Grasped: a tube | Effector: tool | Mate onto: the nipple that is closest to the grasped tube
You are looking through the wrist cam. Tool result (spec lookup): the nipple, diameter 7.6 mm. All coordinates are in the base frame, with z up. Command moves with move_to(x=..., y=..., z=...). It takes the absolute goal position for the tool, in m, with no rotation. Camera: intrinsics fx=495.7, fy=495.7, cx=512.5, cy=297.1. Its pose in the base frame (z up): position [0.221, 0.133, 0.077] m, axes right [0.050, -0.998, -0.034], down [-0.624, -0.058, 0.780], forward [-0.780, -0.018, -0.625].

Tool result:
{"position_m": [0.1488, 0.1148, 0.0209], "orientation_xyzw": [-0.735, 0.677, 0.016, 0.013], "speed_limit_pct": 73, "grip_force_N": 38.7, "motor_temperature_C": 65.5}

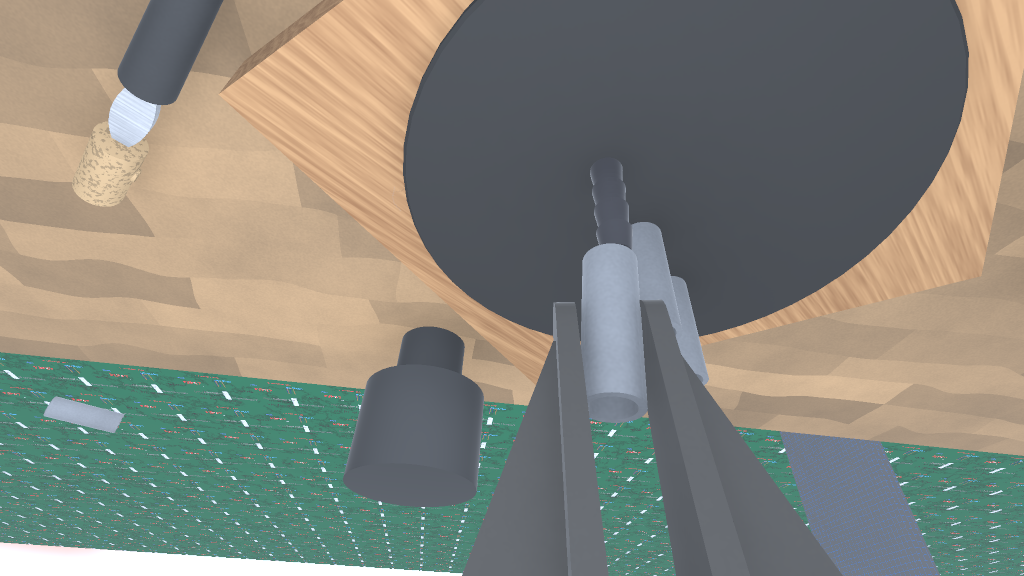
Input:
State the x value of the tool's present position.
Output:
0.1488
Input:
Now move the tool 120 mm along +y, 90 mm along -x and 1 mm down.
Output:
move_to(x=0.0588, y=0.2348, z=0.0199)
